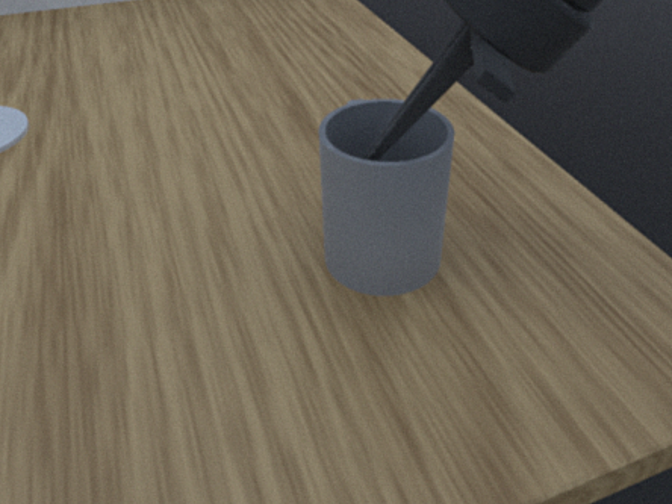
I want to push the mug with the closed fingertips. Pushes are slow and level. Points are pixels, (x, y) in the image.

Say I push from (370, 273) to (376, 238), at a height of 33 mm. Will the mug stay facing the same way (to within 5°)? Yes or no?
Yes
